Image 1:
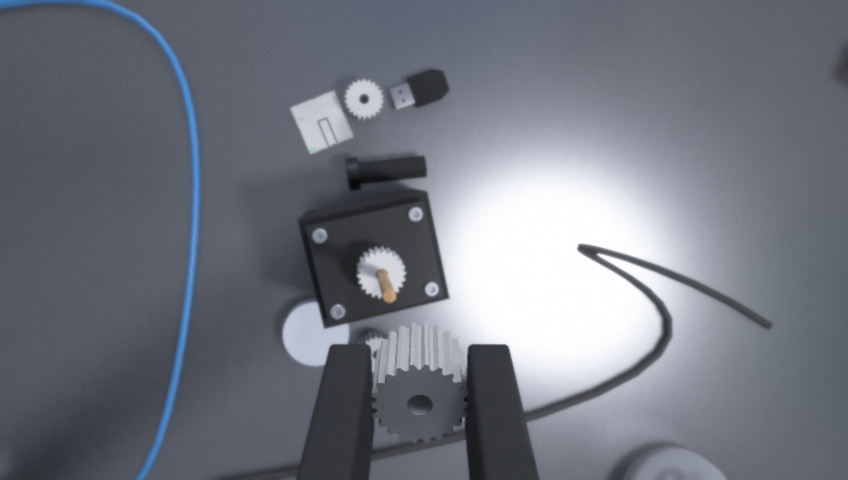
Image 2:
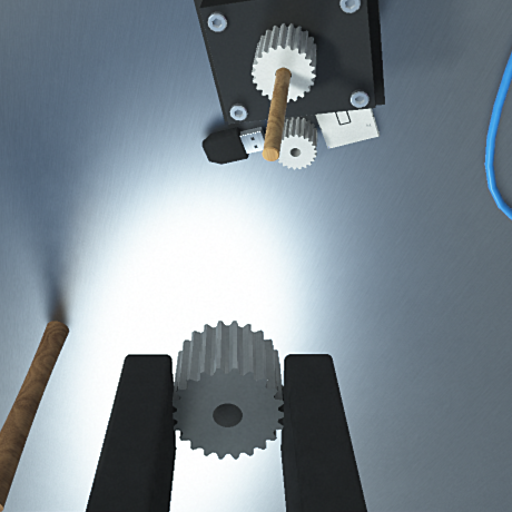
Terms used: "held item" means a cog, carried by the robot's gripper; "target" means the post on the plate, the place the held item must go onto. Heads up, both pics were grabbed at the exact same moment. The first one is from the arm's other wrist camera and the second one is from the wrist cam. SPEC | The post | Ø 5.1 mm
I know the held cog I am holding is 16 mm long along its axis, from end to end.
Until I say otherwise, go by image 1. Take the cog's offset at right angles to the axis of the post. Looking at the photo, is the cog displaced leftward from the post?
No
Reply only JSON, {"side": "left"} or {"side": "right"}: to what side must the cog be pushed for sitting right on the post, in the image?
{"side": "left"}
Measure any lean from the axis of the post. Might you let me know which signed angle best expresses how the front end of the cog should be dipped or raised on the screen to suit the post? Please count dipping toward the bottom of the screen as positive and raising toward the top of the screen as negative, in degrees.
+18°
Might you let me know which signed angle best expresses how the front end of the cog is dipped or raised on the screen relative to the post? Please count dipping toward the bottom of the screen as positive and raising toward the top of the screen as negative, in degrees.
-18°
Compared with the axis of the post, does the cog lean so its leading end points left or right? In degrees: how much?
7° right
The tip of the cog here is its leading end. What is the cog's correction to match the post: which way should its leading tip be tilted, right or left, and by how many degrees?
Left, 7 degrees
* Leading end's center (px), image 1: (420, 359)
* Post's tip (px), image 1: (389, 296)
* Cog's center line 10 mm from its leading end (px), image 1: (420, 386)
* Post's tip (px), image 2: (270, 155)
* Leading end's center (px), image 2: (228, 363)
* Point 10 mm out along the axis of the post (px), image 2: (267, 176)
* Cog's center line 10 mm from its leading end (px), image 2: (227, 393)
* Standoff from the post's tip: 75 mm
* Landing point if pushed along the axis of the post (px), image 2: (263, 154)
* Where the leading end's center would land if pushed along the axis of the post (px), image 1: (395, 296)
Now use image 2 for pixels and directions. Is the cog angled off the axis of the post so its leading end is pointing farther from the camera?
Yes
